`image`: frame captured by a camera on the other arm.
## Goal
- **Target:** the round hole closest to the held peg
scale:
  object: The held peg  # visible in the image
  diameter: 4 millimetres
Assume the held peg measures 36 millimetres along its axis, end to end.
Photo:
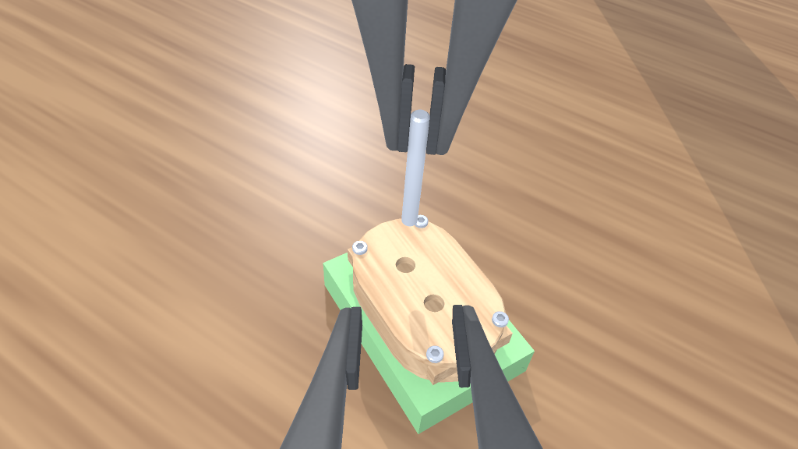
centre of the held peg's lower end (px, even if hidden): [409, 221]
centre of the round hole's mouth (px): [405, 264]
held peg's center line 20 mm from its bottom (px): [415, 166]
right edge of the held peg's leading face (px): [415, 221]
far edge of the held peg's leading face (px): [409, 216]
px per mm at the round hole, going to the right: 3.7
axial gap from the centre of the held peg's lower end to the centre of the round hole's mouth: 14.6 mm
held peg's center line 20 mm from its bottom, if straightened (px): [414, 163]
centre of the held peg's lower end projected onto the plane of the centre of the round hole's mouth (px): [405, 256]
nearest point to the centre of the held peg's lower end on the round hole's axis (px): [408, 229]

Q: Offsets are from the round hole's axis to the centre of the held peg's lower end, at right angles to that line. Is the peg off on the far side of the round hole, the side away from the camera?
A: Yes

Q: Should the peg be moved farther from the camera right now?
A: No

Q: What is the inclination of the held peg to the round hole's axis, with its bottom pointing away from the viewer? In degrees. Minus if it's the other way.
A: +3

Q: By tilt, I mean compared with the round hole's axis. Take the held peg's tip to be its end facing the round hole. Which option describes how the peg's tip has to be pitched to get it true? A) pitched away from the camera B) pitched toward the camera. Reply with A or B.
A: B

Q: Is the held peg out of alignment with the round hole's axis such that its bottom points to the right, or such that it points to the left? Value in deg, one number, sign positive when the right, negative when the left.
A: 0
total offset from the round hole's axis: 2.7 mm
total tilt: 3 deg
